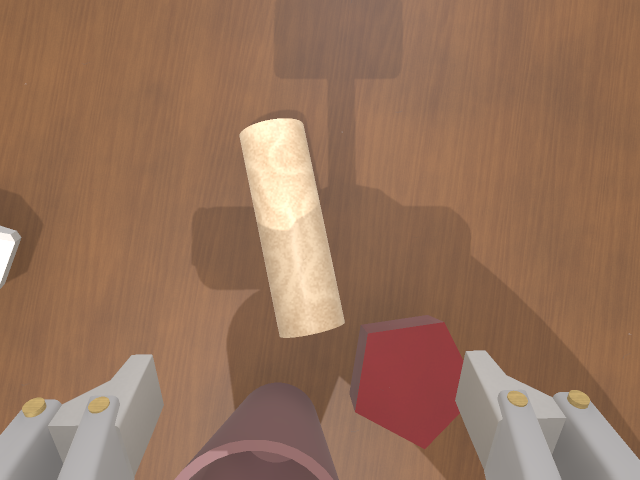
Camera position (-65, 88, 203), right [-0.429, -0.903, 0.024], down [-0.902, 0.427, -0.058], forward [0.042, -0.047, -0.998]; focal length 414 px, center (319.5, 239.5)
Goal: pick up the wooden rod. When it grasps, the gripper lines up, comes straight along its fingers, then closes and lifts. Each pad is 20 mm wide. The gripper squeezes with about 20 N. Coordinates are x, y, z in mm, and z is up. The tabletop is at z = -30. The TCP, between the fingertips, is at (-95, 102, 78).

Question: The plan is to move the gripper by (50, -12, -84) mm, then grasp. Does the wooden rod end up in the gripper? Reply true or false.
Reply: true
